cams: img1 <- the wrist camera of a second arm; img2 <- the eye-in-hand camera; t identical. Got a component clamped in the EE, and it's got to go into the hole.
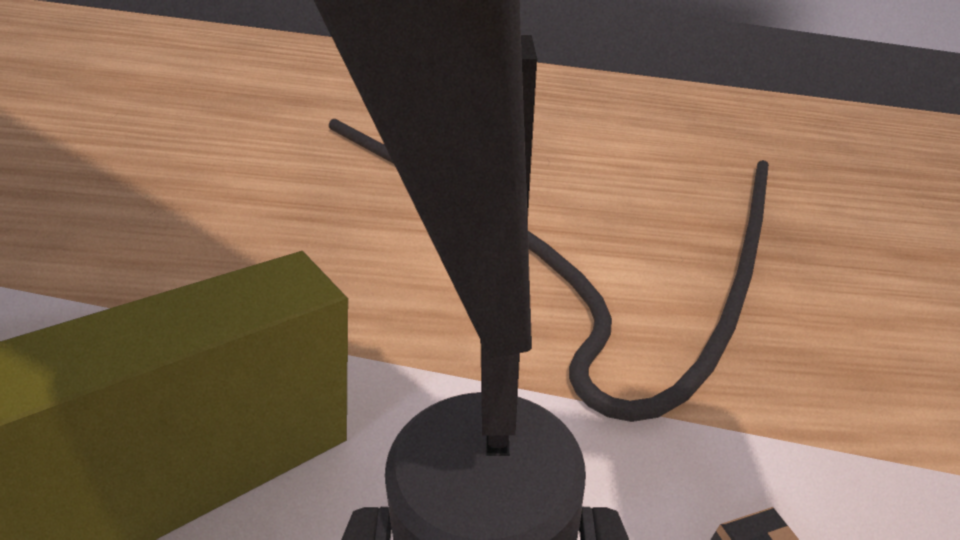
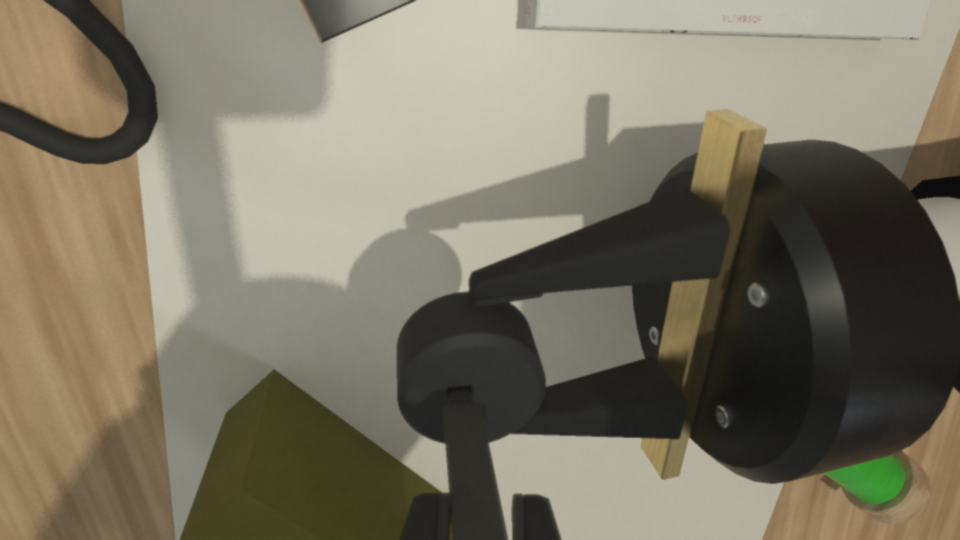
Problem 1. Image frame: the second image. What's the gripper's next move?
It's lined up and straight, so guide it straight in.
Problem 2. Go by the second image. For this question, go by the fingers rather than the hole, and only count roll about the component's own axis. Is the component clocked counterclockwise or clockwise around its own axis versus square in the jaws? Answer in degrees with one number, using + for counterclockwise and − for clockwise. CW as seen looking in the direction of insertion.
0.4
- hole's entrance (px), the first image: [497, 442]
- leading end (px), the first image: [497, 441]
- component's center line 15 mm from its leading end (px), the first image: [499, 369]
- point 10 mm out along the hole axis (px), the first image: [498, 396]
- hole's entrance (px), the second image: [459, 393]
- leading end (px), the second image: [459, 393]
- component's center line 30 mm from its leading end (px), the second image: [477, 525]
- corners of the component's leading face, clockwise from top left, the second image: [452, 390], [465, 389], [465, 396], [452, 397]
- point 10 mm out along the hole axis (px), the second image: [465, 430]
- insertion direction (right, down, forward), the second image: [-0.13, -0.52, 0.84]
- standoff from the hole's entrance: 0.2 mm
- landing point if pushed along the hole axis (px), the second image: [459, 392]
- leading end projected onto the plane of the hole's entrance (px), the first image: [497, 441]
